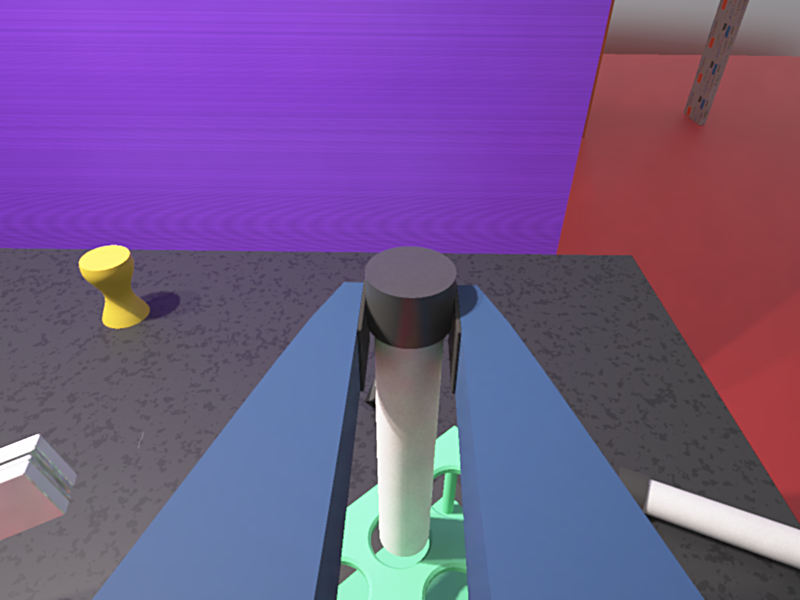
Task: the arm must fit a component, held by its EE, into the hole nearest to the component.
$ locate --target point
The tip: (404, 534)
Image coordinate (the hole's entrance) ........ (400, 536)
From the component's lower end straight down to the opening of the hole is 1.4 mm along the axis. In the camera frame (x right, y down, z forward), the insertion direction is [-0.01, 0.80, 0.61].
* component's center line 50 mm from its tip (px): (406, 436)
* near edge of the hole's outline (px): (399, 566)
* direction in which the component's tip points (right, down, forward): [-0.01, 0.80, 0.61]
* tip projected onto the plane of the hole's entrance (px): (404, 536)
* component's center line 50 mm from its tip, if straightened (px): (406, 436)
